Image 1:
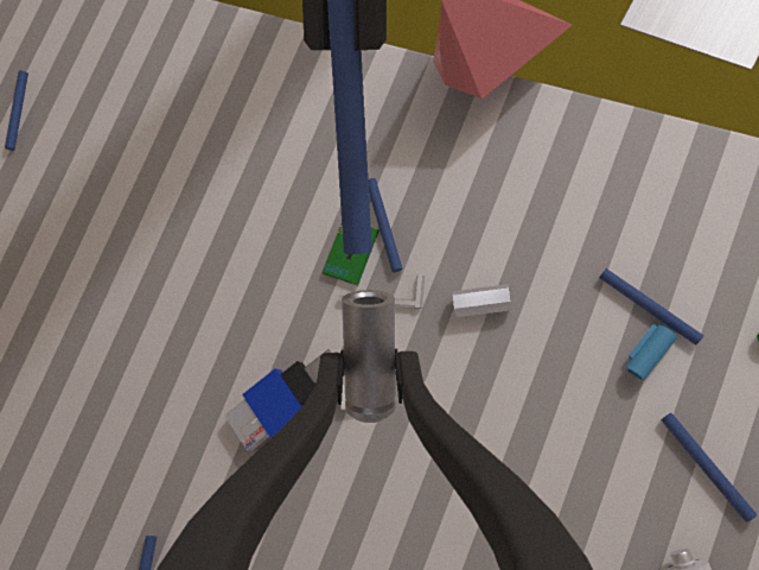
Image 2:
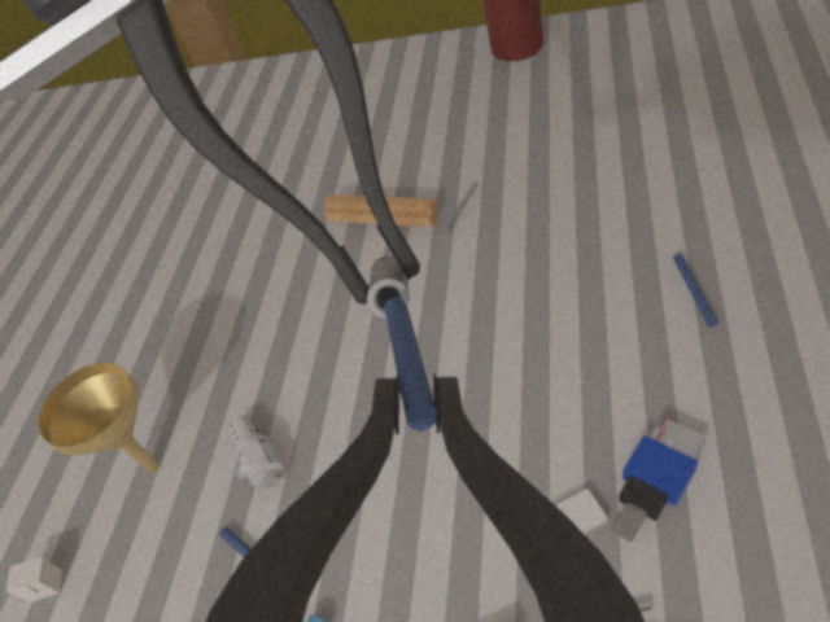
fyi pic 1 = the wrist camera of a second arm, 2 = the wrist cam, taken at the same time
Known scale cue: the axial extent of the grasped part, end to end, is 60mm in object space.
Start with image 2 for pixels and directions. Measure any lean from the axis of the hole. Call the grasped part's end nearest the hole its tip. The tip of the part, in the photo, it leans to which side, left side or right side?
left

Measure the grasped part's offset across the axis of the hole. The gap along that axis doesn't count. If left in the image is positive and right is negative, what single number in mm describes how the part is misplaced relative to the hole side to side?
-2.1 mm

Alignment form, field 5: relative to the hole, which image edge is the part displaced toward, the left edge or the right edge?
Right edge

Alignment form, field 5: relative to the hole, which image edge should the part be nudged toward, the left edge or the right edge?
Left edge

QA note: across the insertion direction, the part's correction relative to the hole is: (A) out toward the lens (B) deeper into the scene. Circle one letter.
B

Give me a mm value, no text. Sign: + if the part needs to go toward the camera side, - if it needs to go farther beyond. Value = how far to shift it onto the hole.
-0.9

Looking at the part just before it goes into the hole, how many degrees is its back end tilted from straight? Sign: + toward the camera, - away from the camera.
-4°
